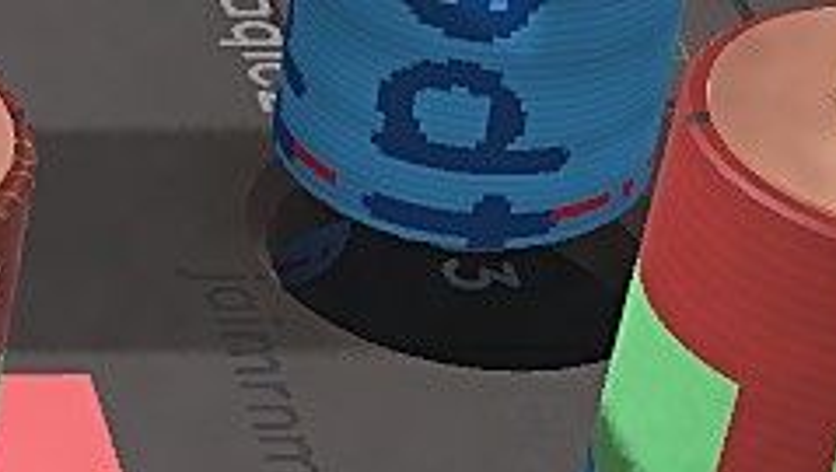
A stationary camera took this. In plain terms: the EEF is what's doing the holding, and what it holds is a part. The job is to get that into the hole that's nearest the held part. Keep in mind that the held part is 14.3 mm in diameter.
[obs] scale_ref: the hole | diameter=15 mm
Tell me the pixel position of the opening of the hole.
[467, 241]
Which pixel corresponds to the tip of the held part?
[460, 150]
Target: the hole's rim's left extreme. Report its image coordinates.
[273, 202]
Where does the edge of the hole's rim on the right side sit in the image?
[663, 281]
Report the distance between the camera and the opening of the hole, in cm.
22.1 cm
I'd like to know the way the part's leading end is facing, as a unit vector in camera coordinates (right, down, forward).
[-0.01, 0.75, 0.66]
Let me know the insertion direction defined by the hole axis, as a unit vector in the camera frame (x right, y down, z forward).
[-0.06, 0.74, 0.67]
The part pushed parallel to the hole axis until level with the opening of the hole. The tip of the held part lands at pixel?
[444, 219]
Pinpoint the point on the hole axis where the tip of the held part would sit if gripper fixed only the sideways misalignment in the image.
[483, 172]
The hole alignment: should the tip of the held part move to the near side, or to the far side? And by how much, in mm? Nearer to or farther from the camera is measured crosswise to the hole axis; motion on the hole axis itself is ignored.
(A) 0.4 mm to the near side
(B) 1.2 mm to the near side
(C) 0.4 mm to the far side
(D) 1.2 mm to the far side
B
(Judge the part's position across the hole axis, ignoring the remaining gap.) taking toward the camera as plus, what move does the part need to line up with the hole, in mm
+1.2 mm
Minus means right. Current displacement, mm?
1.0 mm
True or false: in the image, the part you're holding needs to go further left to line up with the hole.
False
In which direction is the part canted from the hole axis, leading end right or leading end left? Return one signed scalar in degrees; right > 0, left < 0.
+3
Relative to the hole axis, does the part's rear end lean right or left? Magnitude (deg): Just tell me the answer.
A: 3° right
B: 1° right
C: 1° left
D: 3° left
D
